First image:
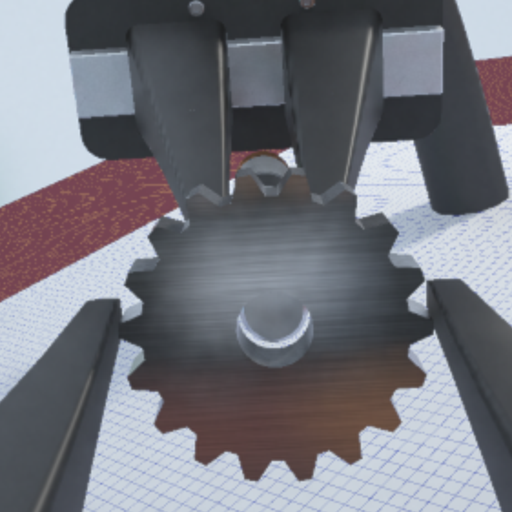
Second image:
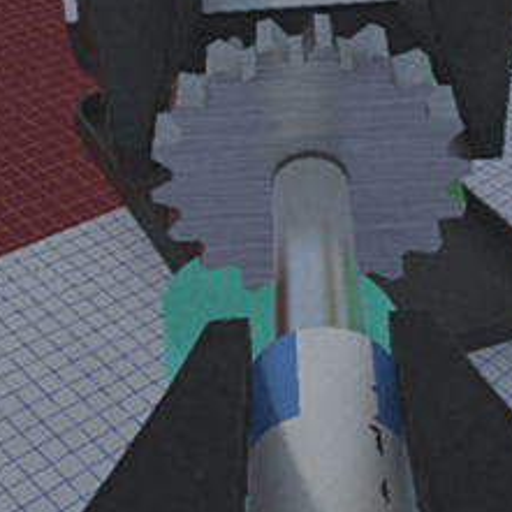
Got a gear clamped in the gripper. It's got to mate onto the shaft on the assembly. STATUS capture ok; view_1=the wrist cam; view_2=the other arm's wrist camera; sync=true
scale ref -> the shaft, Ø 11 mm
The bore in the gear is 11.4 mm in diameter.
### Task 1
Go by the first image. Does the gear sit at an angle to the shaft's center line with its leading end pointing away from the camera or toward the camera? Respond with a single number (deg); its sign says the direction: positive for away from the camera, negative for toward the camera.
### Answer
0
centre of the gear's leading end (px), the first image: [273, 312]
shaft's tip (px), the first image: [273, 310]
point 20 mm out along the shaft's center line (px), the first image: [277, 355]
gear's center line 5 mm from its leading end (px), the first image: [274, 322]
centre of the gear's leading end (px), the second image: [310, 181]
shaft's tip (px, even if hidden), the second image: [310, 185]
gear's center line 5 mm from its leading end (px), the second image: [309, 161]
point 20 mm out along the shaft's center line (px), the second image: [305, 106]
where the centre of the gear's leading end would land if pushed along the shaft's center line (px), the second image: [310, 185]
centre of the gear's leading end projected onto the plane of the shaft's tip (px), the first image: [273, 311]
